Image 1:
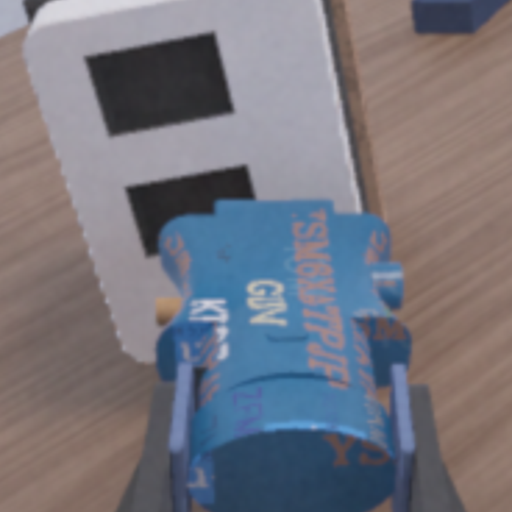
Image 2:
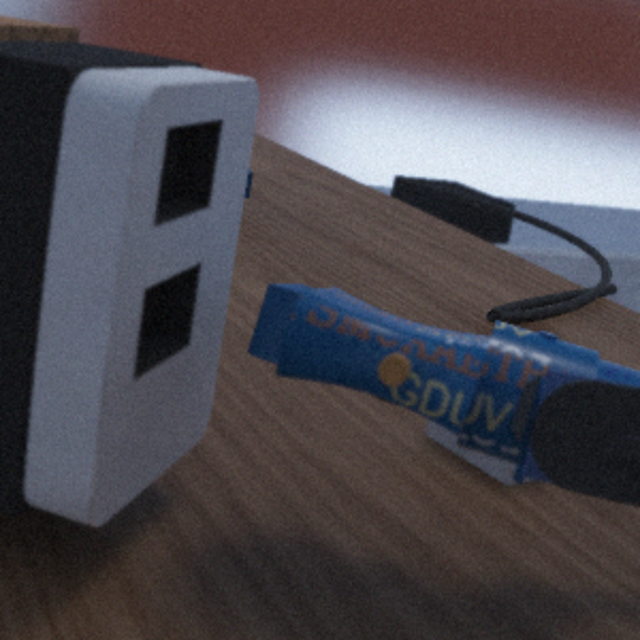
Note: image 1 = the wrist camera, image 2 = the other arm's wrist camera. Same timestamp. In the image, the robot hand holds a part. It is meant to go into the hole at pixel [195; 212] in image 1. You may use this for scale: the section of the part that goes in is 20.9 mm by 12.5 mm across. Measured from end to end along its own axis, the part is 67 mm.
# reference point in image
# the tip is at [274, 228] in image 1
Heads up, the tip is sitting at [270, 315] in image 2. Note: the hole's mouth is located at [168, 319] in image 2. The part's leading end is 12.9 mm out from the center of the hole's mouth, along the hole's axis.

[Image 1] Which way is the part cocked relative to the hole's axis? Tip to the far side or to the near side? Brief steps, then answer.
Tip at [274, 228]
50 mm back along its center line: [288, 405]
If it were straight, that would be at [269, 383]
The difference has a component of 21.9 px to the far side
At about 5.45 px/mm, that's 21.9 / 5.45 = 4.0 mm
Its rear end leans asin(4.0 / 50) = 5° that way, so its tip points to the near side
=> Near side

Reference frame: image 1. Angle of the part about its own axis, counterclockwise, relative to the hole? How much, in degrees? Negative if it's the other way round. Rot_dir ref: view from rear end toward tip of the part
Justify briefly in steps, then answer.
Across its tip, its midline runs from [219, 229] to [329, 227]
Matched to the hole, that would run from [220, 239] to [328, 217]
So it's rolled about 12° clockwise
=> -12

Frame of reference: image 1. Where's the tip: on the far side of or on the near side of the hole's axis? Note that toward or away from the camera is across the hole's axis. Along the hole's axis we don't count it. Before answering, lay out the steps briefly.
Image 1: tip at [274, 228], hole at [195, 212]
Image 2: tip at [270, 315], hole at [168, 319]
Let g be the gap along the axis, d the offset away from image 1's camera, and s the offset to the right in image 1
s ≈ 14.7 mm
In image 1 it looks 0.7 mm out along the axis: 0.45 g + 0.89 d - 0.06 s = 0.7
In image 2 it looks 17.1 mm out along the axis: 0.94 g + 0.34 s = 17.1
Solving: g = 12.9 mm, d = -4.7 mm
=> Near side
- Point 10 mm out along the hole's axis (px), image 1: [192, 236]
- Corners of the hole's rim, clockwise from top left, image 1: [126, 188], [246, 166], [263, 235], [147, 256]
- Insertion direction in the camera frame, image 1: [-0.02, -0.61, 0.79]
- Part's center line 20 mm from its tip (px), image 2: [379, 351]
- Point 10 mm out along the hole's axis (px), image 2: [224, 333]
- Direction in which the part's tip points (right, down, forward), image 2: [-0.94, -0.28, 0.21]
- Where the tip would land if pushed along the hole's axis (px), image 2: [203, 299]
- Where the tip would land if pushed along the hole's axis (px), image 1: [275, 196]
